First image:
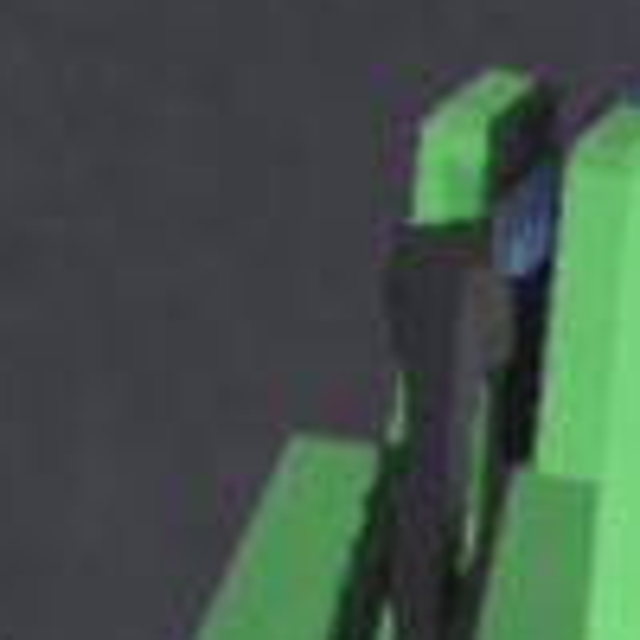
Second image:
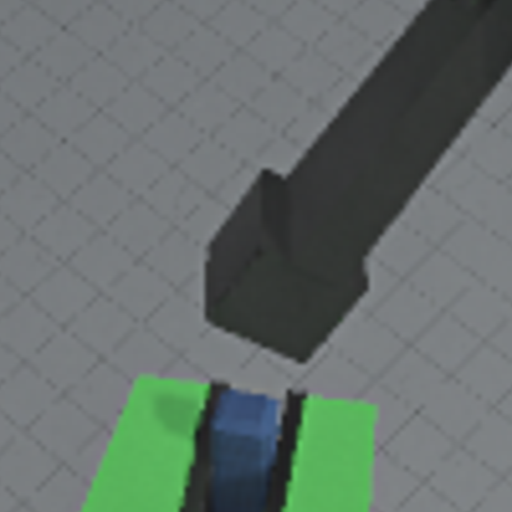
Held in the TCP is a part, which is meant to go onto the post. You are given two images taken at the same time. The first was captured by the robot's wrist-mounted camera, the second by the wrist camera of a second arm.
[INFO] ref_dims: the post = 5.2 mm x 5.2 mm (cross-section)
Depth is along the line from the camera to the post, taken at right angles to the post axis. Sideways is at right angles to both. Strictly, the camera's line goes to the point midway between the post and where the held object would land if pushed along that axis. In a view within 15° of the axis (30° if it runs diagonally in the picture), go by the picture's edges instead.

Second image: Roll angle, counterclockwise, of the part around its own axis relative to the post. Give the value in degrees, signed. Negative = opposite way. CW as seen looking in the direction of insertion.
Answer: 13
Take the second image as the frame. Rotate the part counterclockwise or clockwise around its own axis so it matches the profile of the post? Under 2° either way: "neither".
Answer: Clockwise
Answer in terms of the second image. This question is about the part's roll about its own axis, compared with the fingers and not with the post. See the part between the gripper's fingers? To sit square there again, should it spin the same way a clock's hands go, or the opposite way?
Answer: It should spin the same way as a clock's hands, by 13°.
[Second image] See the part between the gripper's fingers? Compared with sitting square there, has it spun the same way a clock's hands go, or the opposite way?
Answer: It has spun the opposite way to a clock's hands, by 13°.
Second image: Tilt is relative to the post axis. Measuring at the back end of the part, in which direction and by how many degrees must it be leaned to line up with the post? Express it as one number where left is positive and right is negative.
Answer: +29°
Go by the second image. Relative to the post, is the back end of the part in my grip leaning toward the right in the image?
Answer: Yes
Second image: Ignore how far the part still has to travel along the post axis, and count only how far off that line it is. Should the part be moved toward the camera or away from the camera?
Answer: toward the camera
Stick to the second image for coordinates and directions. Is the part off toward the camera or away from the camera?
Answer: away from the camera
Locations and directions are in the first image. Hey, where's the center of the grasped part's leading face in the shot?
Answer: [449, 266]
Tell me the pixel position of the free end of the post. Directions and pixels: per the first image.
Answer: [495, 252]
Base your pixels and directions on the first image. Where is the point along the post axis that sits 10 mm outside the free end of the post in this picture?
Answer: [441, 303]
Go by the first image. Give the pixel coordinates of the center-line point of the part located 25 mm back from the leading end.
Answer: [438, 422]
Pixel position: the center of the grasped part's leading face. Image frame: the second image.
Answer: [255, 305]
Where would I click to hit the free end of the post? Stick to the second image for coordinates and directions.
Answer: [246, 405]
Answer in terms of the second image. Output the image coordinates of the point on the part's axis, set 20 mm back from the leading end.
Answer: [387, 136]
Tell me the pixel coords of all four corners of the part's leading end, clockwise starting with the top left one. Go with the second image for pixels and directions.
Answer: [205, 244], [304, 289], [306, 368], [202, 323]
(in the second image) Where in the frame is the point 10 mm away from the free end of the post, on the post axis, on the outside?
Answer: [248, 317]
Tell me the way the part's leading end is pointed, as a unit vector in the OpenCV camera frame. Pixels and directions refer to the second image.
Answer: [-0.54, 0.56, 0.62]
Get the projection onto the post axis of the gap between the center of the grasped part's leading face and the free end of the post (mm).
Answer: 8.6
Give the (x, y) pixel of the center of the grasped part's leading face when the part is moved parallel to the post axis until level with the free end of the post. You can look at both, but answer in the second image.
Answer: [252, 380]
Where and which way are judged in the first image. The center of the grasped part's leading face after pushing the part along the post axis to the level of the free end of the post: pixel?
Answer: [496, 223]
